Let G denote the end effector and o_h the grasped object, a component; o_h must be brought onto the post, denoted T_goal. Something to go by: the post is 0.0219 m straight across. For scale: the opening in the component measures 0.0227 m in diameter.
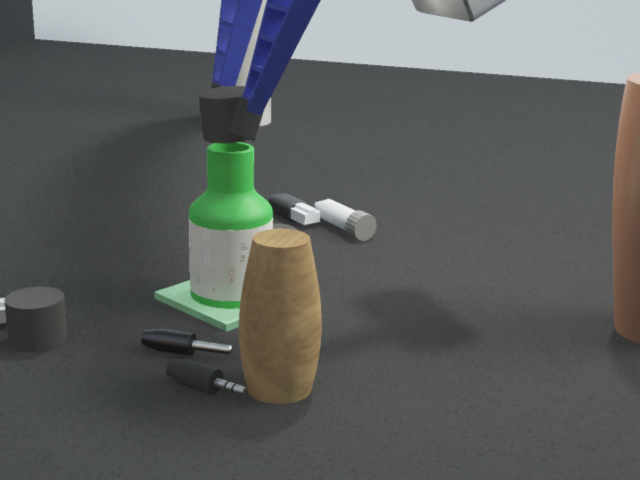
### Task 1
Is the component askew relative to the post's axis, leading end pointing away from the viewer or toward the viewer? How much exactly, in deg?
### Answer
away, 2 deg
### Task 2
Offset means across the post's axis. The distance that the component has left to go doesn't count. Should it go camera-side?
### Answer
No.
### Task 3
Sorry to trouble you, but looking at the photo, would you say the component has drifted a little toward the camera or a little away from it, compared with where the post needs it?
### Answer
toward
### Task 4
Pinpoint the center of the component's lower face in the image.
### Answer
(230, 136)
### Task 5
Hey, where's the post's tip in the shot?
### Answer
(230, 147)
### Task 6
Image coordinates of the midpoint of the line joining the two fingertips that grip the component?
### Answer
(228, 127)
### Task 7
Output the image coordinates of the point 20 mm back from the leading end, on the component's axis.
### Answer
(226, 93)
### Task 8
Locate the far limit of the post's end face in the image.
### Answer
(230, 141)
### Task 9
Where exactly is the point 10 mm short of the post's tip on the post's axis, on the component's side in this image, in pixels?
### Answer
(230, 126)
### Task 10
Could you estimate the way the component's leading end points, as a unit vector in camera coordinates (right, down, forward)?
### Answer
[0.06, 0.93, 0.36]
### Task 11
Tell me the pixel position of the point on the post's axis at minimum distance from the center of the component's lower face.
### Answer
(230, 131)
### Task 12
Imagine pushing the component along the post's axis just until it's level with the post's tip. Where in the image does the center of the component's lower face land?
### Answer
(230, 152)
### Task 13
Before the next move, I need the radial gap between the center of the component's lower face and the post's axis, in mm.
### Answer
9 mm
